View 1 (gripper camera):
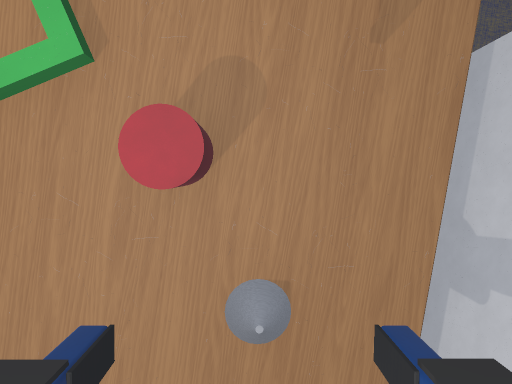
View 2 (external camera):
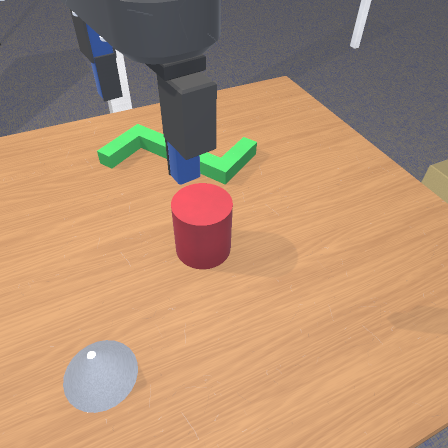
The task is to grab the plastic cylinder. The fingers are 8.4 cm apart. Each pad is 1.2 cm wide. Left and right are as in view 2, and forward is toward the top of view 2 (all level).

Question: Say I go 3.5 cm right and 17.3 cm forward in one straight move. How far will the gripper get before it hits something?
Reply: All the way
